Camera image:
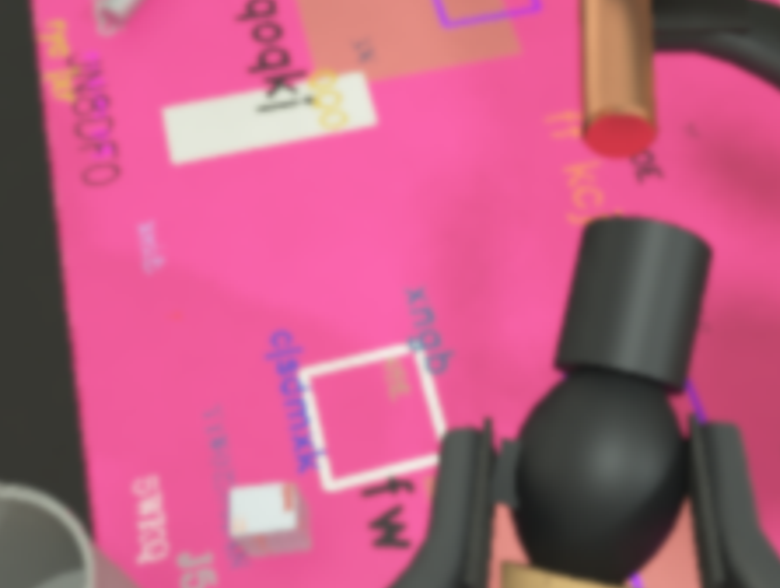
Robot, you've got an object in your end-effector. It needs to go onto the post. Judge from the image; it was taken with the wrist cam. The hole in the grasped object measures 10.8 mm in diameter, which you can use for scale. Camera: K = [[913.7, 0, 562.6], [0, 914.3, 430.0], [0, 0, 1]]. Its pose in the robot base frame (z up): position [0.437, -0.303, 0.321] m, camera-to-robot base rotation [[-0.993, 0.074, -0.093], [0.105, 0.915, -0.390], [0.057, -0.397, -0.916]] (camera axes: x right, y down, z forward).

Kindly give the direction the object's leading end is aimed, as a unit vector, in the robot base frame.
[-0.29, -0.91, 0.31]

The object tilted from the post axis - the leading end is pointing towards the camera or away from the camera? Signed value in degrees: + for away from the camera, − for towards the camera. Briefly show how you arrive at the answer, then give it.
If it were straight, the object would be seen about 56° from end-on
It's seen about 72° from end-on
Its tail end leans 72 - 56 = 16° away from the camera, so its leading end points towards the camera
=> -16

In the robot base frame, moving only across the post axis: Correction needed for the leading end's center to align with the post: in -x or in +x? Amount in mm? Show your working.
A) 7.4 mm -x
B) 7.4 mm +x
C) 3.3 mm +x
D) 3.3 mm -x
Move right ≈ -3.0 mm, along [-0.98, 0.10, 0.16]
Move away from the camera ≈ -2.4 mm, along [-0.16, 0.00, -0.99]
x: -3.0 × -0.98 + -2.4 × -0.16 = 3.3 mm
=> C

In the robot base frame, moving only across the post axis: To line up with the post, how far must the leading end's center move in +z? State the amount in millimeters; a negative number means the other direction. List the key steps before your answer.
Move right ≈ -3.0 mm, along [-0.98, 0.10, 0.16]
Move away from the camera ≈ -2.4 mm, along [-0.16, 0.00, -0.99]
z: -3.0 × 0.16 + -2.4 × -0.99 = 1.9 mm
=> +1.9

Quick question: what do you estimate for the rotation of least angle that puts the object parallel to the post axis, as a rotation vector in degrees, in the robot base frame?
[17, -1, 12]

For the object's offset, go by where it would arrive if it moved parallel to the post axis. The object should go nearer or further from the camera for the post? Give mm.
Nearer, 2.4 mm.

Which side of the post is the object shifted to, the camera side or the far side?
The far side, 2.4 mm.
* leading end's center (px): (648, 239)
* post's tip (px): (619, 136)
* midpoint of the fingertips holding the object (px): (590, 444)
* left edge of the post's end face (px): (585, 139)
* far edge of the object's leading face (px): (652, 260)
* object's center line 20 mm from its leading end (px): (615, 391)
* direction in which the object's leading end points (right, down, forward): [0.21, -0.97, 0.10]

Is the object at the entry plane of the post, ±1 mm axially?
no
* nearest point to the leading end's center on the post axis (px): (623, 230)
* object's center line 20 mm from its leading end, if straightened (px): (655, 381)
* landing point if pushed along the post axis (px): (643, 147)
